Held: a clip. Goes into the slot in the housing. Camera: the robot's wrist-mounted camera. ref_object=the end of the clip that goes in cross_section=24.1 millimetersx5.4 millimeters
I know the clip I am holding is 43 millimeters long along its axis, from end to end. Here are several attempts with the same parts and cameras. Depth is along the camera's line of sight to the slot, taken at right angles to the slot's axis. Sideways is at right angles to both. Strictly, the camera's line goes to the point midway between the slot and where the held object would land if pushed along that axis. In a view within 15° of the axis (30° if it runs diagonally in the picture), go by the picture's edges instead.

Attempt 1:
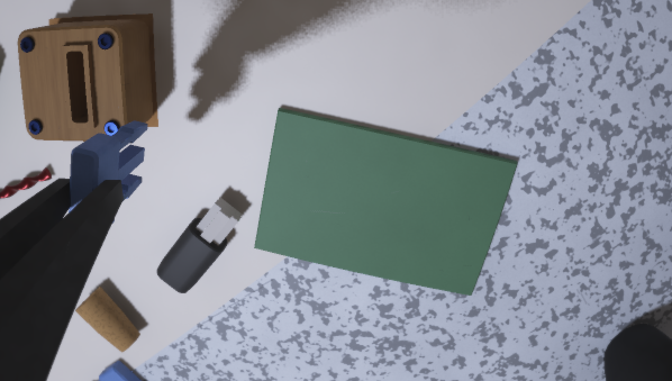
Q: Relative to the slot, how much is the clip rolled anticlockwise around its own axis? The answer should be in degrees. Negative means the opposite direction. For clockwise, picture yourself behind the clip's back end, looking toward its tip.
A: -11

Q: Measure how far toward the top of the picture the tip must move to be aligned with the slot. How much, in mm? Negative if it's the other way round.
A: +30

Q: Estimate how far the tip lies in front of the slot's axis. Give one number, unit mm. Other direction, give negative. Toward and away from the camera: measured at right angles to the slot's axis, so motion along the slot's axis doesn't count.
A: +9
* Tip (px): (137,152)

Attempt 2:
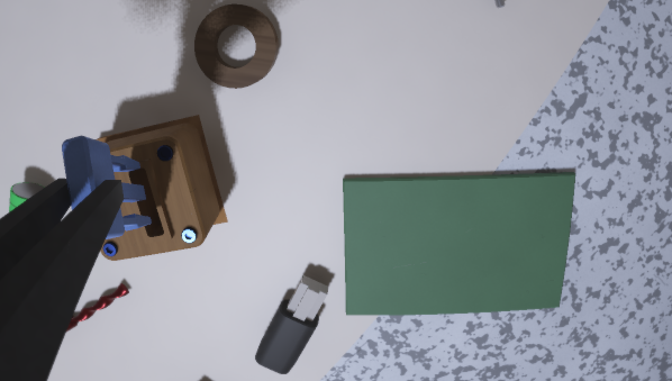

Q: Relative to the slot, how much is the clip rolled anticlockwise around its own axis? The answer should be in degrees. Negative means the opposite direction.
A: +1

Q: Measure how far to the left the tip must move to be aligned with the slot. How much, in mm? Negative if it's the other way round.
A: -1

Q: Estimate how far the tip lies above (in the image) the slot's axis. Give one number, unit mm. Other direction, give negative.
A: +5
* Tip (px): (138,194)

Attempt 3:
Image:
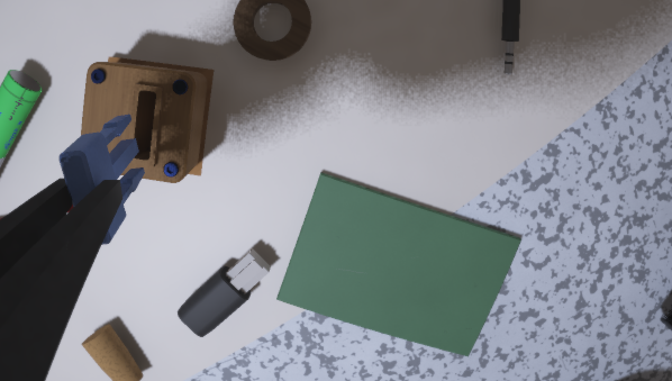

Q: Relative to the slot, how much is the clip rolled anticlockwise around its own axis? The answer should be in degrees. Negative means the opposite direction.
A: +16

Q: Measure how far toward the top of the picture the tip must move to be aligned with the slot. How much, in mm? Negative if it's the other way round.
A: +5

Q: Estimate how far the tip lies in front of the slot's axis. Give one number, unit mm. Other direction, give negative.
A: -3
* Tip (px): (130,145)

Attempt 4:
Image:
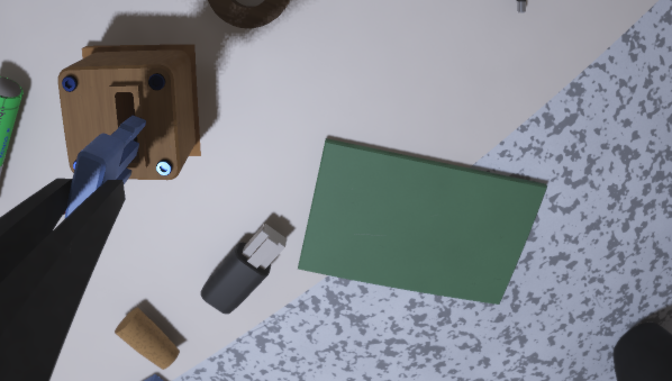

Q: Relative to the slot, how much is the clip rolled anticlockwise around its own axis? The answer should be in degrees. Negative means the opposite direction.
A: -21

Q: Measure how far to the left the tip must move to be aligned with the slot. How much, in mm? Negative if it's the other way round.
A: +2

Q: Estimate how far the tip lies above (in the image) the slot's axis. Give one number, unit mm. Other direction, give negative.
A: -6
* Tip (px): (131,146)

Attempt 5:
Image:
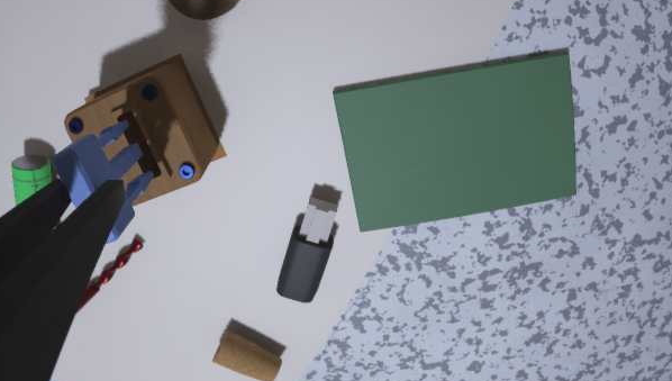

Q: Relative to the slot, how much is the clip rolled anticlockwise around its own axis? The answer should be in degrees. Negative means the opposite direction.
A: 0

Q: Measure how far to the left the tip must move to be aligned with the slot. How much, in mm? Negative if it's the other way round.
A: 0

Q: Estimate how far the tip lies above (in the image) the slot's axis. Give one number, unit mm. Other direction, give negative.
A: 0
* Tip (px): (134,150)

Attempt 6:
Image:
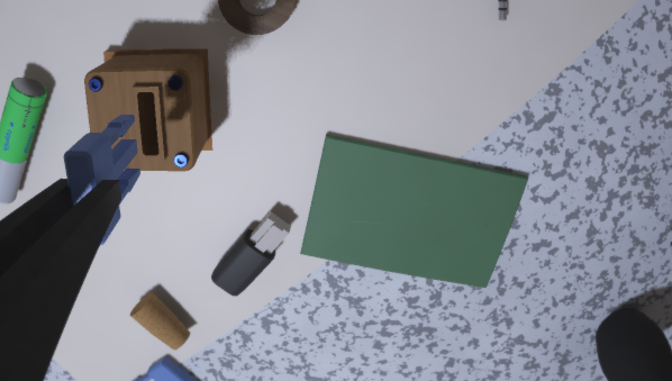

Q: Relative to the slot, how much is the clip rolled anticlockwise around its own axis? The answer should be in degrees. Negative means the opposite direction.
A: 0

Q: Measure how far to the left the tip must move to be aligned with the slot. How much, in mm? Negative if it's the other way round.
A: 0

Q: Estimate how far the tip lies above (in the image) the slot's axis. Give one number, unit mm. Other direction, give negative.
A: 0
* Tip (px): (130,145)
